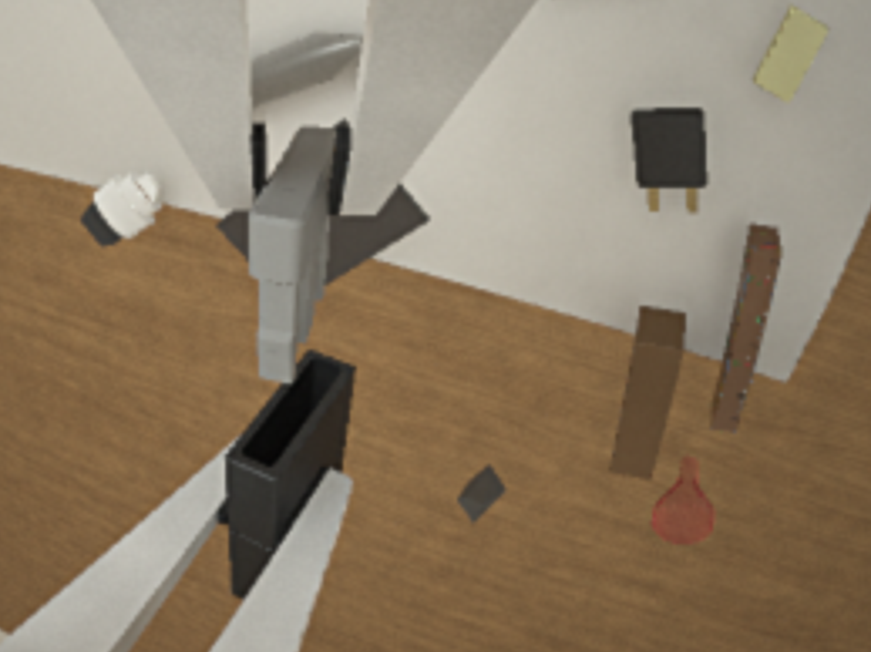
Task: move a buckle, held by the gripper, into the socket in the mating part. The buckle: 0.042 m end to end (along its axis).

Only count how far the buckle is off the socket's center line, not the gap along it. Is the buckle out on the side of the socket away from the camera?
Yes
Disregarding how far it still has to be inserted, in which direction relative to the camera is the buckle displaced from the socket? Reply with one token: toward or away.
away
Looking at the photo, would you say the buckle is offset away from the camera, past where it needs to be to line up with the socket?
Yes
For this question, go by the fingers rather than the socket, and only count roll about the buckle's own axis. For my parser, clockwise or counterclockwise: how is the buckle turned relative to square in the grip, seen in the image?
clockwise
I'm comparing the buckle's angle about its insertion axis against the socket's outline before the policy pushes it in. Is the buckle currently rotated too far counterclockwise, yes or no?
Yes.
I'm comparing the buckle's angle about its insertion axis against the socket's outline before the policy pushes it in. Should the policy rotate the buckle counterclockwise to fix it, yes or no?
No.
